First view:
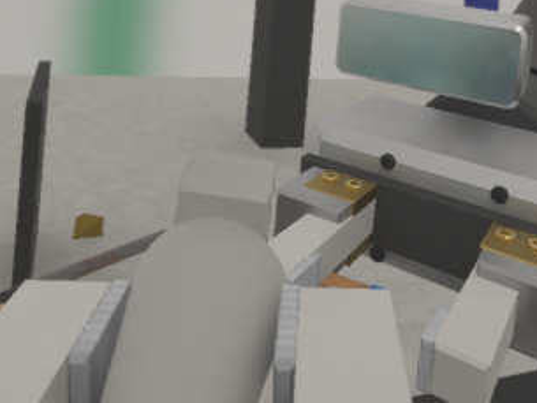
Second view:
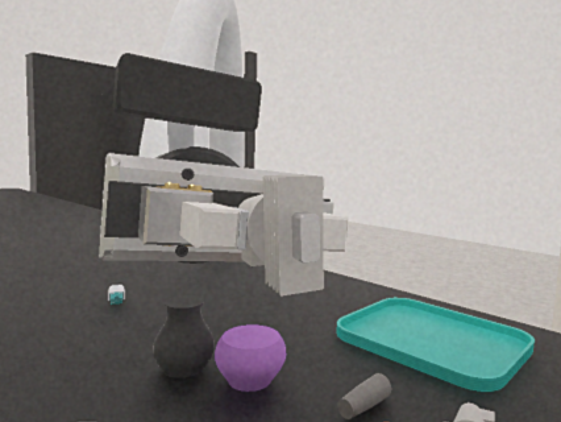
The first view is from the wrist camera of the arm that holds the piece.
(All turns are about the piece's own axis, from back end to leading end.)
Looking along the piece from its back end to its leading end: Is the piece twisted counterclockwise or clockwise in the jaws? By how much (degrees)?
clockwise, 7°
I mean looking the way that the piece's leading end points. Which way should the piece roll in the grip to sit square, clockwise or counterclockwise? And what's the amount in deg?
counterclockwise, 7°
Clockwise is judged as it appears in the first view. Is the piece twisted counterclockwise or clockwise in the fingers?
clockwise
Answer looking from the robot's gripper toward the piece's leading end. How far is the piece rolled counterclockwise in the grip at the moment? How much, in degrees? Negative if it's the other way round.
-7
